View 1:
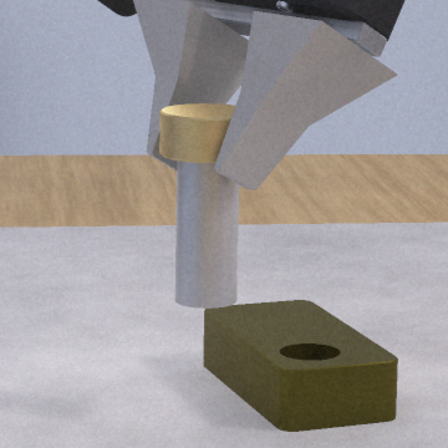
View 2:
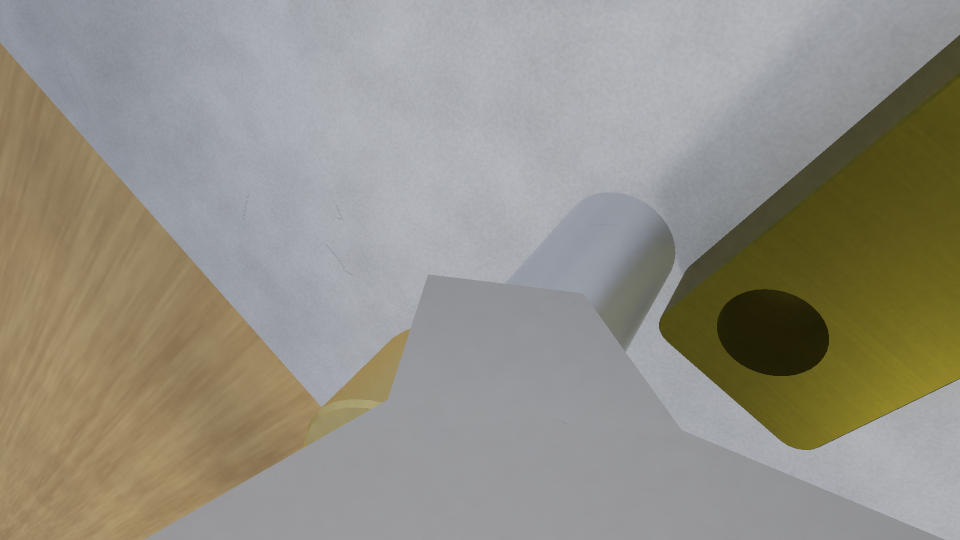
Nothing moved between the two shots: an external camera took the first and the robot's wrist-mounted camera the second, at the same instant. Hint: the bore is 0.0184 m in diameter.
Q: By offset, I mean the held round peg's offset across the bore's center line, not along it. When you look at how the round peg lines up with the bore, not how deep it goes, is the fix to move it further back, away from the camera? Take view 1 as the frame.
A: Yes
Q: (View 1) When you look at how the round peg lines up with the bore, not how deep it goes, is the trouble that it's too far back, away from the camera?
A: No
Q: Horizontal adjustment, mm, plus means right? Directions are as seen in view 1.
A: 31.2 mm
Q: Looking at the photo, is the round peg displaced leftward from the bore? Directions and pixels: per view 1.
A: Yes
